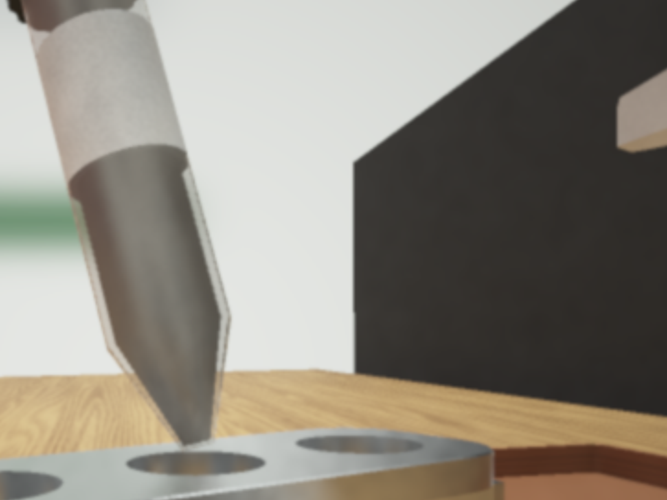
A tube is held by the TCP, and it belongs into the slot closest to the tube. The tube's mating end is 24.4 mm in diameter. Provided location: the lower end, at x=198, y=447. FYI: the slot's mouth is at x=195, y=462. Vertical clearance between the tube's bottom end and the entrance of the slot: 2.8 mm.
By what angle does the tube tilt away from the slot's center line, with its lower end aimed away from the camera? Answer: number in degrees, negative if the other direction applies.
-10
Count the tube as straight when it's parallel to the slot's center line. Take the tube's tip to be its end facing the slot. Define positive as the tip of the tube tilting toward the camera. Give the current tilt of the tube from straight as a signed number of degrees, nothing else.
10
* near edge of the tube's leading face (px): x=197, y=446
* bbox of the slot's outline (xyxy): [125, 451, 265, 475]
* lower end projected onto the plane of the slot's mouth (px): x=198, y=461
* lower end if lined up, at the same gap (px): x=195, y=447
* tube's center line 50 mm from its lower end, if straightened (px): x=193, y=173
